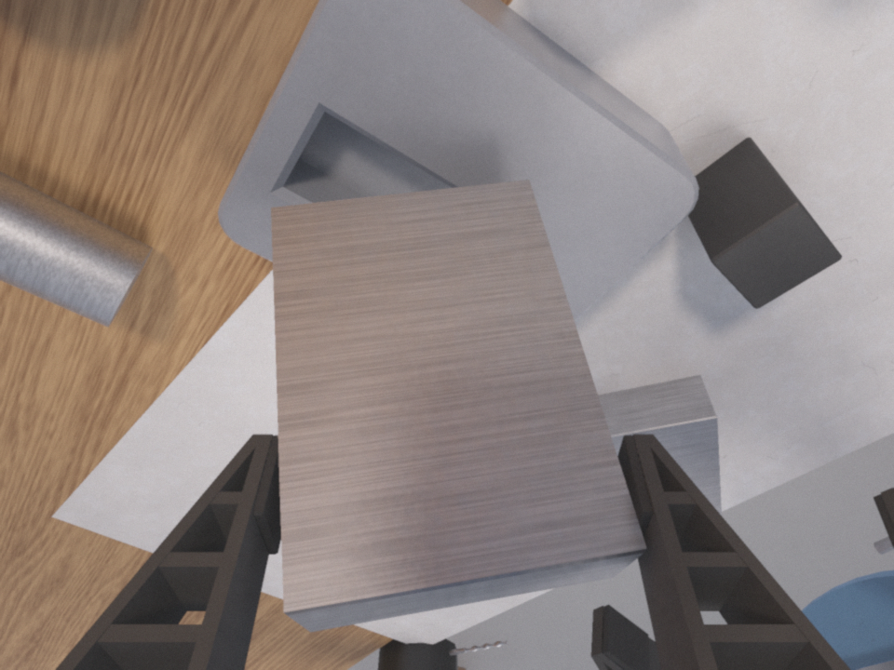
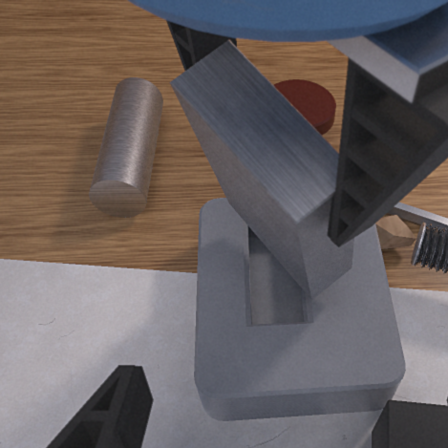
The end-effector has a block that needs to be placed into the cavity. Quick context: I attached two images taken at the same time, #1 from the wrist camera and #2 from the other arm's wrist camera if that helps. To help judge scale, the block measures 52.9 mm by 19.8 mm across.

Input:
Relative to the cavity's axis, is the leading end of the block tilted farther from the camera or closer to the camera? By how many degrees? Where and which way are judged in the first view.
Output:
15 degrees closer

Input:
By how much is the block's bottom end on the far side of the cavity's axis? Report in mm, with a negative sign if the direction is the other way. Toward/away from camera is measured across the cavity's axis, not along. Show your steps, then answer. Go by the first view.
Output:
The first view: leading end at x=404, y=224, cavity at x=406, y=214
The second view: leading end at x=288, y=235, cavity at x=275, y=262
Let g be the gap along the axis, d the offset away from the first view's camera, and s the offset to the right in the first view
s ≈ -0.3 mm
In the first view it looks 2.1 mm out along the axis: 0.53 g + 0.85 d = 2.1
In the second view it looks 10.8 mm out along the axis: 0.59 g - 0.4 d - 0.7 s = 10.8
Solving: g = 13.8 mm, d = -6.1 mm
Answer: -6.1

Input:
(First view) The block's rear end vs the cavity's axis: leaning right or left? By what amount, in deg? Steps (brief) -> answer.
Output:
Leading end at x=404, y=224
50 mm back along its center line: x=441, y=437
If it were straight, that would be at x=387, y=395
The difference has a component of 60.8 px right
At about 5.94 px/mm, that's 60.8 / 5.94 = 10.2 mm
Its rear end leans asin(10.2 / 50) = 12° that way, so its leading end points left
Answer: 12 degrees right

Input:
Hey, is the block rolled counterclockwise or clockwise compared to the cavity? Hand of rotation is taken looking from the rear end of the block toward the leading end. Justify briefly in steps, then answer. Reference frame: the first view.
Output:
Across its leading end, its midline runs from x=283, y=237 to x=521, y=210
Matched to the cavity, that would run from x=291, y=186 to x=496, y=254
So it's rolled about 34° counterclockwise
Answer: Counterclockwise

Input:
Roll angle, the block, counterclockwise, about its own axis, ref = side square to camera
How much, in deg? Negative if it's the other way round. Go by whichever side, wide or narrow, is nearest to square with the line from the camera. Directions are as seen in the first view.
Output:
-4

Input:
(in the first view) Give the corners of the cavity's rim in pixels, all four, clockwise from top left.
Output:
x=323, y=115, x=525, y=236, x=474, y=294, x=281, y=191

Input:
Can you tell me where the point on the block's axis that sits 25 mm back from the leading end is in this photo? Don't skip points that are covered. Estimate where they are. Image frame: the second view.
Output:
x=282, y=209

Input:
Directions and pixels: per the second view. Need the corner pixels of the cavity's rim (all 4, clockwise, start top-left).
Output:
x=247, y=212, x=296, y=211, x=308, y=318, x=251, y=321

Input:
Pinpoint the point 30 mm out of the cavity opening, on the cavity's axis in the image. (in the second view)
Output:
x=275, y=214

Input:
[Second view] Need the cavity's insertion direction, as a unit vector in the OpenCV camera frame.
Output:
[-0.04, 0.55, 0.84]

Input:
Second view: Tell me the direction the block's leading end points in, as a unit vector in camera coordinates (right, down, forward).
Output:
[0.07, 0.26, 0.96]

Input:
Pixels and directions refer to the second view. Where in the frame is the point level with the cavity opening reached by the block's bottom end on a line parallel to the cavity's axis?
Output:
x=288, y=255

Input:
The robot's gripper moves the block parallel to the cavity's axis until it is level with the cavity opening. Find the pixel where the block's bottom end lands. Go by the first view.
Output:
x=407, y=191

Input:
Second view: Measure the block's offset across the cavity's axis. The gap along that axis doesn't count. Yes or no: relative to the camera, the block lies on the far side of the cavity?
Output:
Yes

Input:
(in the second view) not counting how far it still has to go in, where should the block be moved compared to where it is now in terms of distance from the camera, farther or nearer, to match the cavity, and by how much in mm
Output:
nearer, 3.4 mm
